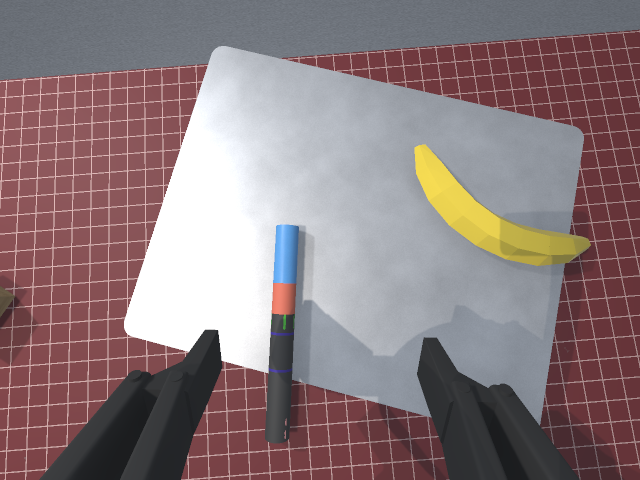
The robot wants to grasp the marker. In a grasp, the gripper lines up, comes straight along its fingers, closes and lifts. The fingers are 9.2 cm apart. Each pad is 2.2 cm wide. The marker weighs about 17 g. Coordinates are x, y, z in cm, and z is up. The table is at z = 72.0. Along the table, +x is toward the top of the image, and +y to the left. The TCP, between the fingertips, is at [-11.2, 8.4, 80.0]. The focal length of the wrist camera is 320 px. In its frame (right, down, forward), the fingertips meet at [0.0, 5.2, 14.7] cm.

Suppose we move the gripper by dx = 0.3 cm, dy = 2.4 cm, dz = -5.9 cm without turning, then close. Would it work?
No.

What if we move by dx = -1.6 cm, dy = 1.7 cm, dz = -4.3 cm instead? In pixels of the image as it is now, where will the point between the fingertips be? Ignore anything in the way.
[290, 365]

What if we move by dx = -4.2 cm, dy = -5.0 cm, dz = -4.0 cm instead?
[409, 415]

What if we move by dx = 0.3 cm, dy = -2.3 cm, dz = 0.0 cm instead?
[370, 346]

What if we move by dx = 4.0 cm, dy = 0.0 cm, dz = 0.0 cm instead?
[319, 266]

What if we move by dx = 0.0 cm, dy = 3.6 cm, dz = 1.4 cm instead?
[234, 360]

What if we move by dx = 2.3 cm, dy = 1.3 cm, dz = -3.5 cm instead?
[297, 298]

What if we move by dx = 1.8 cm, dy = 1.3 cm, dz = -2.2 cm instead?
[296, 308]
